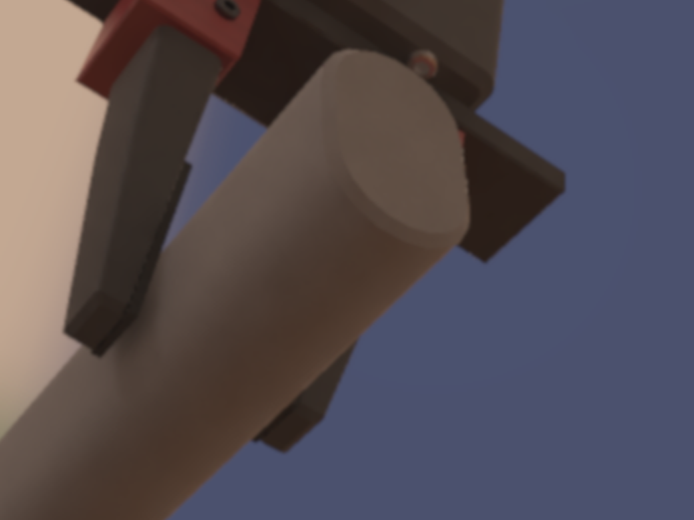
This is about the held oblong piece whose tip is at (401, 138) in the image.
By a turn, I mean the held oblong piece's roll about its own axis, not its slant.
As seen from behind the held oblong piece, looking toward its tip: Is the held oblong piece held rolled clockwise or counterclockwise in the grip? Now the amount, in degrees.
12 degrees clockwise

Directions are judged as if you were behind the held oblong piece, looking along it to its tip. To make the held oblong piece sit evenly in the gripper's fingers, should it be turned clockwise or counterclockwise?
counterclockwise

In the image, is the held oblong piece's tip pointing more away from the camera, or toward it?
toward

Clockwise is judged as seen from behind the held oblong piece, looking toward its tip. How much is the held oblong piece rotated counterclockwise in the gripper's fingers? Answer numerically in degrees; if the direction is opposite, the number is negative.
-12
